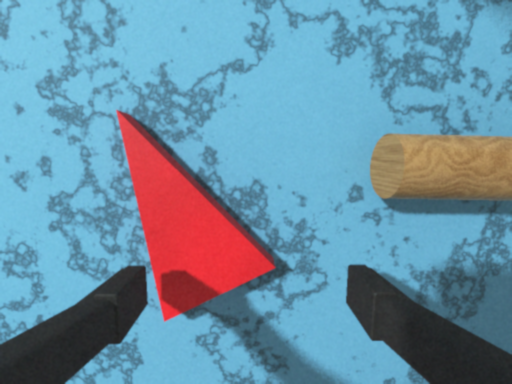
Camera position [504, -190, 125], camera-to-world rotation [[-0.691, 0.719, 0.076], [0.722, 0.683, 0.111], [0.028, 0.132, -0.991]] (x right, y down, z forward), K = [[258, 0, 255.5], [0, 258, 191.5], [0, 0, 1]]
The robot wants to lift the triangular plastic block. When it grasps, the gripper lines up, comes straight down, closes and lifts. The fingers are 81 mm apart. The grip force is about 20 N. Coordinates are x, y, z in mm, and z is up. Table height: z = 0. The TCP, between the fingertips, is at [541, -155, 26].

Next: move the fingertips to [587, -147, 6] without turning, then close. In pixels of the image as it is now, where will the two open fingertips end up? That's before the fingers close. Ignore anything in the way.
[116, 338] and [278, 337]

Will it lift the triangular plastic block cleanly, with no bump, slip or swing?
No.

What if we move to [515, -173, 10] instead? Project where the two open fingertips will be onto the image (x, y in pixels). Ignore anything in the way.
[169, 202] and [348, 202]

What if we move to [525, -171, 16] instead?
[152, 223] and [339, 223]

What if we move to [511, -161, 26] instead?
[185, 221] and [389, 222]

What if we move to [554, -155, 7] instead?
[146, 283] and [313, 282]
